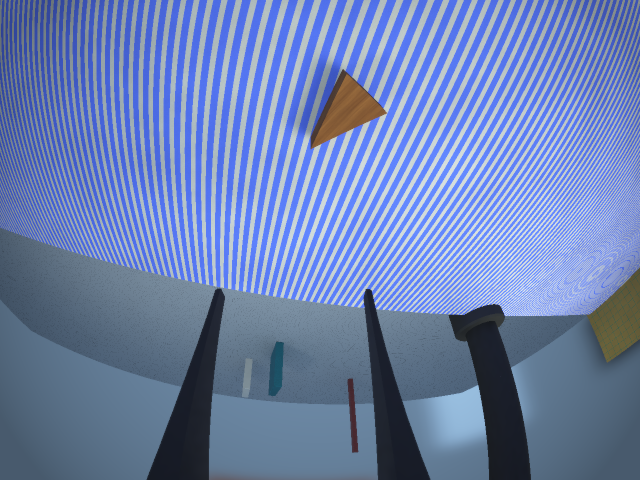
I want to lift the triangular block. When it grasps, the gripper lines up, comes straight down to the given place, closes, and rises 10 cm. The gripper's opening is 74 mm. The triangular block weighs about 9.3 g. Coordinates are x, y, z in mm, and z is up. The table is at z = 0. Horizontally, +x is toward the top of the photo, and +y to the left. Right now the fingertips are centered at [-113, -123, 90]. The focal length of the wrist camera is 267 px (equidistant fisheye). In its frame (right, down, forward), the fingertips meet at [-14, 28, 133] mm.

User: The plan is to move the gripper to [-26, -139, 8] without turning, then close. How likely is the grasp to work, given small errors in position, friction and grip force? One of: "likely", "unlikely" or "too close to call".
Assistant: too close to call

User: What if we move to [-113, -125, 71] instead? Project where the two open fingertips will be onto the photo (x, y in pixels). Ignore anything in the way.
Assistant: [233, 264] and [364, 264]

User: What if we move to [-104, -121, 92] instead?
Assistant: [213, 285] and [363, 286]

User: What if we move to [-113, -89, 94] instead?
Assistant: [166, 295] and [298, 301]

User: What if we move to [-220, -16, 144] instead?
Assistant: [142, 402] and [217, 417]
